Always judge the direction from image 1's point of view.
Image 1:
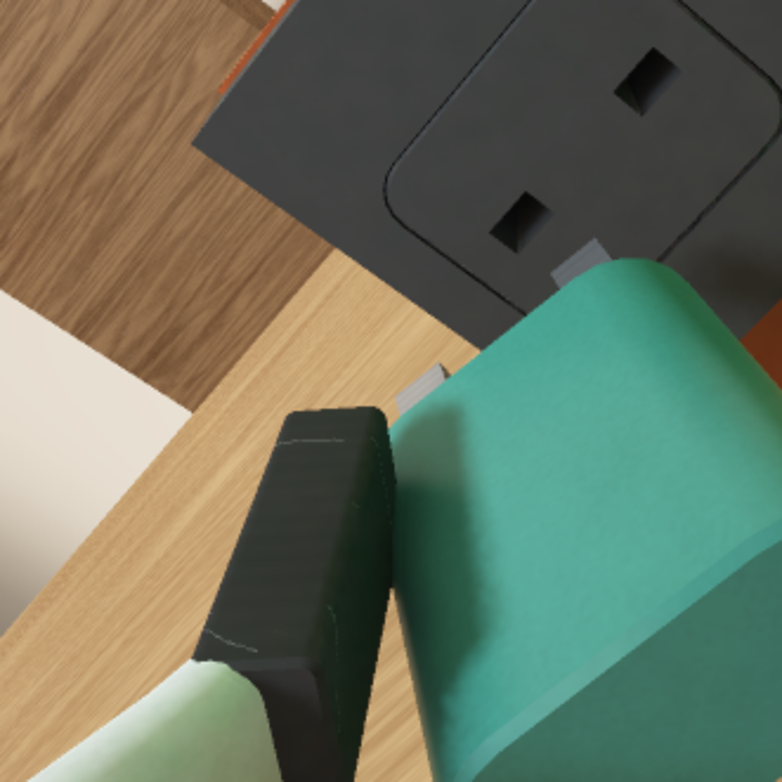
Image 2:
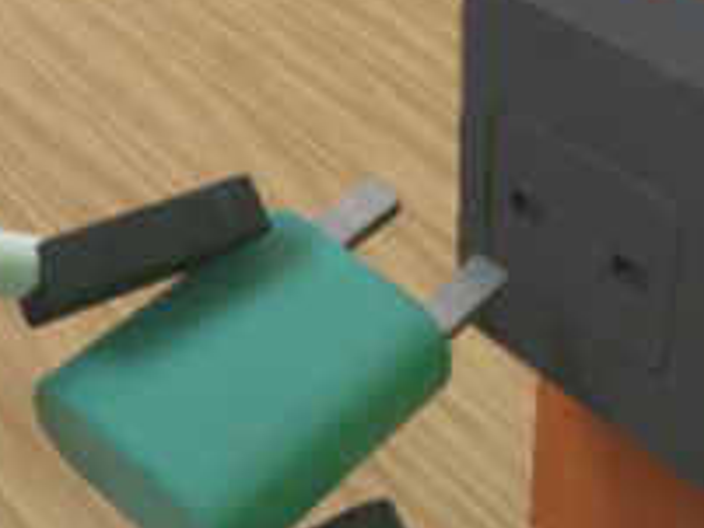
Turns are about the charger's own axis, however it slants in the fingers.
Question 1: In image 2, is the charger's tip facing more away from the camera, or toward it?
away
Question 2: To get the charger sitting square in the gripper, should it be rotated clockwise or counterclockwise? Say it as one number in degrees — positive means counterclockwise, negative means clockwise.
-31
